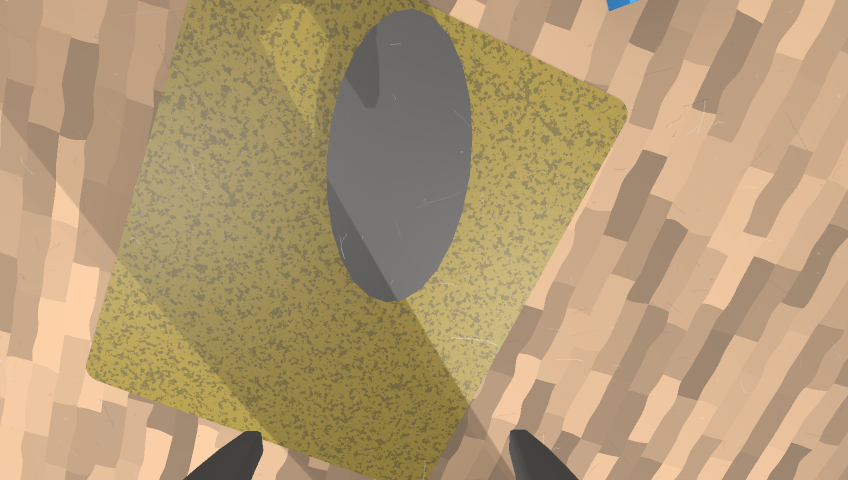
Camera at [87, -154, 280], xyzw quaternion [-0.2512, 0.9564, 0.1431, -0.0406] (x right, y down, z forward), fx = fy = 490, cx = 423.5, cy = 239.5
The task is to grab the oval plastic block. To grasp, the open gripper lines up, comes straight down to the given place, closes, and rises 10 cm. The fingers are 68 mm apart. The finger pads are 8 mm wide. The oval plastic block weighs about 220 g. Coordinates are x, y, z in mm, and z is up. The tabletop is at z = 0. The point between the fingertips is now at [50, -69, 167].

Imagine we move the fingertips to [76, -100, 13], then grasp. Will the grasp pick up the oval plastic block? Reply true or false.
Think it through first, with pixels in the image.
Open fingertips: [328, 189] and [451, 189]
Their height above the table: 13 mm
Way in: a finger hits the oval plastic block at [457, 200].
Answer: false
